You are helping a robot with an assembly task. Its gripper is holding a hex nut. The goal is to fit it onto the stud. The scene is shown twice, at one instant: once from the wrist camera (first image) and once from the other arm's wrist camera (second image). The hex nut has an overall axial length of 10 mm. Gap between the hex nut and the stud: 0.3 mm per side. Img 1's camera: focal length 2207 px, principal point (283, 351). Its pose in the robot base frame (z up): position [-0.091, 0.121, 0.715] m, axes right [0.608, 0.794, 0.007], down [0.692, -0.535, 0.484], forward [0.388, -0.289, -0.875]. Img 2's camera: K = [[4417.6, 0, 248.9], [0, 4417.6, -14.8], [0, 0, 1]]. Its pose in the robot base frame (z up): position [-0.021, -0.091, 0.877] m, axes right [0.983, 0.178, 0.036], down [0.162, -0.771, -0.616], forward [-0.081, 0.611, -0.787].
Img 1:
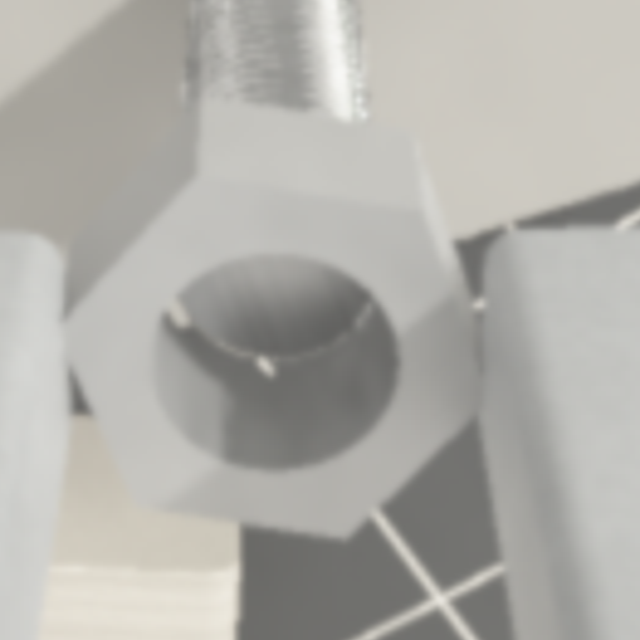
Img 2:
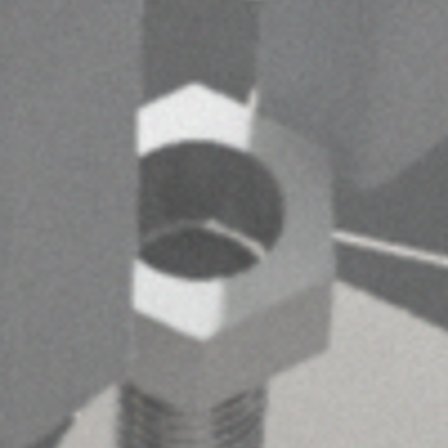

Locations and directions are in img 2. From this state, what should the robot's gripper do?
It's lined up and straight, so guide it straight on.
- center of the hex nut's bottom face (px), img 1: (274, 272)
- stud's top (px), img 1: (277, 270)
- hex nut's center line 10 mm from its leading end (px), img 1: (274, 363)
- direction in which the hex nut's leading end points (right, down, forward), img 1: [-0.01, -0.49, 0.87]
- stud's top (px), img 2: (195, 289)
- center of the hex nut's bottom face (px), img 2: (194, 289)
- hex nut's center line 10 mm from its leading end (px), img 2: (198, 210)
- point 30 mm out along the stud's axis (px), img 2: (207, 41)
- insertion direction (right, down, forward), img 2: [-0.04, 0.62, 0.79]
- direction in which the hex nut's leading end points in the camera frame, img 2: [-0.04, 0.61, 0.79]
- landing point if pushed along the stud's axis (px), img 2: (194, 290)
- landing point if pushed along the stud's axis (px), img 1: (274, 270)
